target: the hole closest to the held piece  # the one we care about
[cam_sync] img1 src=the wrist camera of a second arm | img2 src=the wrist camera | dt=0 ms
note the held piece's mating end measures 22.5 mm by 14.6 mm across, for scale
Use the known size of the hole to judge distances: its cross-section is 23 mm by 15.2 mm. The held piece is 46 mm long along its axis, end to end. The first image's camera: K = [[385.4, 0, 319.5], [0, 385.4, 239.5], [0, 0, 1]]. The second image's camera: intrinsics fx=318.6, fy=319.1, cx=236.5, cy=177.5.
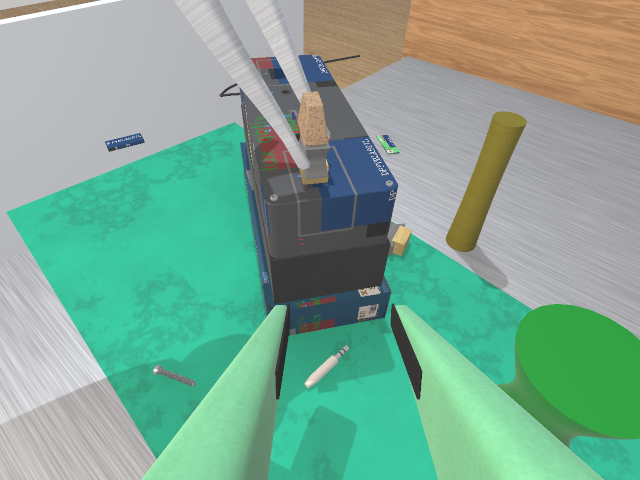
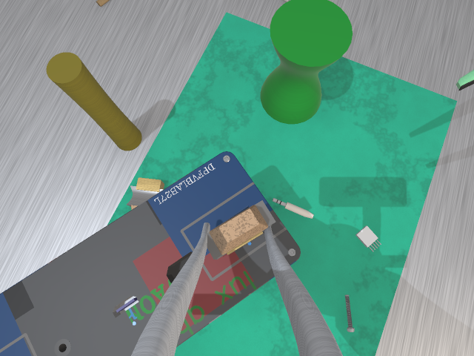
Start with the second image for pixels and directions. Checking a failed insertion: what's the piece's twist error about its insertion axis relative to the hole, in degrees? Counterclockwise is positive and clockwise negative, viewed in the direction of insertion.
-3°
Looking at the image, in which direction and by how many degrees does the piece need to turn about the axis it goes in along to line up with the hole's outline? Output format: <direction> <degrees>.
counterclockwise 3
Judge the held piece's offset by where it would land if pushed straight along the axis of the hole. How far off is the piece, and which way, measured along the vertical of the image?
3.4 mm toward the bottom
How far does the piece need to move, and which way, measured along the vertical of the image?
3.4 mm toward the top
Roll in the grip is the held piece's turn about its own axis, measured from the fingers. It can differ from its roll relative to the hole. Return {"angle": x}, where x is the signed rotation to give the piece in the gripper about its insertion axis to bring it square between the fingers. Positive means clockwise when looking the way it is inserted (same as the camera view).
{"angle": 31}
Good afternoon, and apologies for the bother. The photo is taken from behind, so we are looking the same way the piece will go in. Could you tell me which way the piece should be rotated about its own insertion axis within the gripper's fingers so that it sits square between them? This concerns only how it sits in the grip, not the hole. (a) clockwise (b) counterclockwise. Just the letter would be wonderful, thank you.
a
